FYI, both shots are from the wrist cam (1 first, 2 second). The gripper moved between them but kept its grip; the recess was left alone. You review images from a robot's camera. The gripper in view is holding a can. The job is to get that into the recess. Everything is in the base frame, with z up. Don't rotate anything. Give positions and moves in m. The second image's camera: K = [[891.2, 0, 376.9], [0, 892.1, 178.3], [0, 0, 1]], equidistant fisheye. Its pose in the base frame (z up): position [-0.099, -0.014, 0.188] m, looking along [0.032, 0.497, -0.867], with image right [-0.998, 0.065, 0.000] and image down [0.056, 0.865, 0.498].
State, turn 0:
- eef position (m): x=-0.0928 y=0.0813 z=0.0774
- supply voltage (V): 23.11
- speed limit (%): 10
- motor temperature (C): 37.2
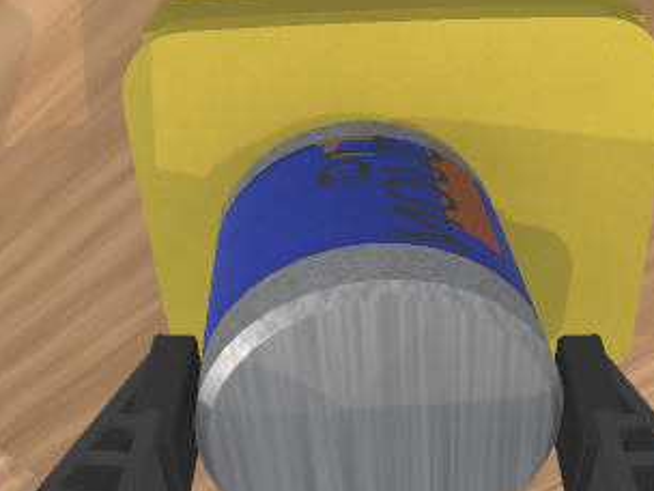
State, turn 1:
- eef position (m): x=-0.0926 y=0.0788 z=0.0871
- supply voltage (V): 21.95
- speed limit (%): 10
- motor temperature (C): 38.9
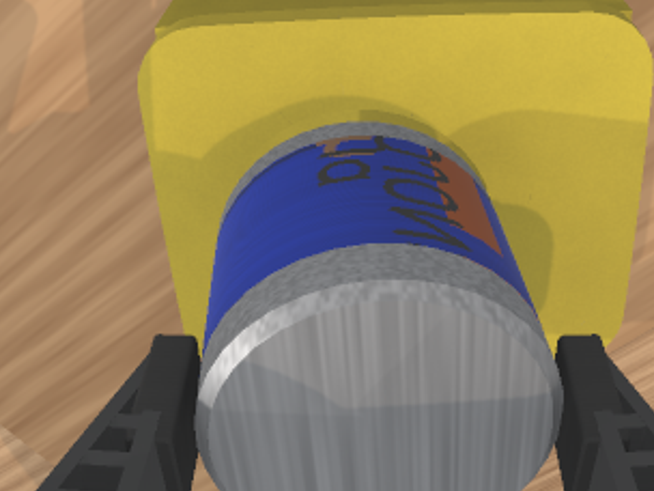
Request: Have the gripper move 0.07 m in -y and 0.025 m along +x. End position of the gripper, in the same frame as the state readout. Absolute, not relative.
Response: x=-0.0676 y=0.0088 z=0.0871

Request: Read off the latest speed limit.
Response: 10%
